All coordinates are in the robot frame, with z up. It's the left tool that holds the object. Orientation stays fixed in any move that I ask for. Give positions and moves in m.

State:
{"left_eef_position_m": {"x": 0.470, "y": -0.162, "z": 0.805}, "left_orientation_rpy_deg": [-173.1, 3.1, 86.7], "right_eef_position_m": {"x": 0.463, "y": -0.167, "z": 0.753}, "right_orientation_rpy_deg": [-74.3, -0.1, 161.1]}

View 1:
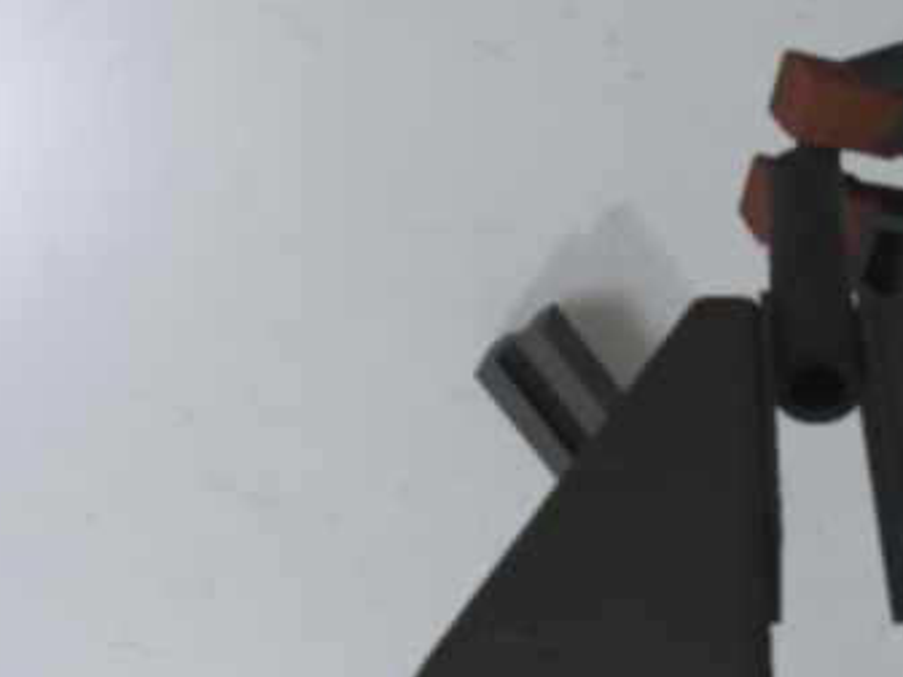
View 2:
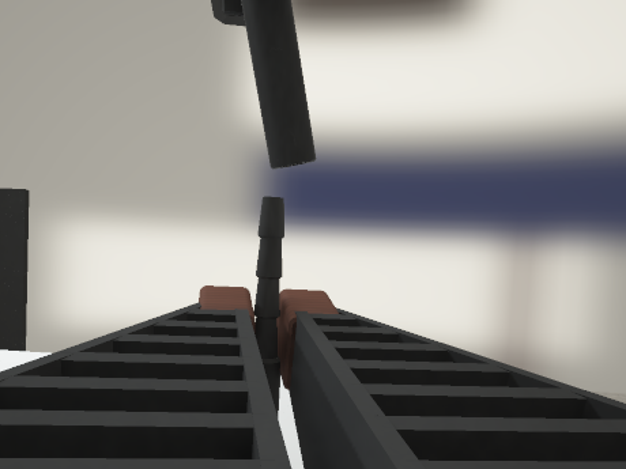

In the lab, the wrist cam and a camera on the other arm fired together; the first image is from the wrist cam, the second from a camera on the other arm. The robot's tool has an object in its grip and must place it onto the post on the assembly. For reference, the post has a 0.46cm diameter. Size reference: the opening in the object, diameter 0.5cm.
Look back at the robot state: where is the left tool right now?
{"x": 0.470, "y": -0.162, "z": 0.805}

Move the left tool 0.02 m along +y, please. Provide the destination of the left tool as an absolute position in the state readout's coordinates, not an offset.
{"x": 0.470, "y": -0.142, "z": 0.805}
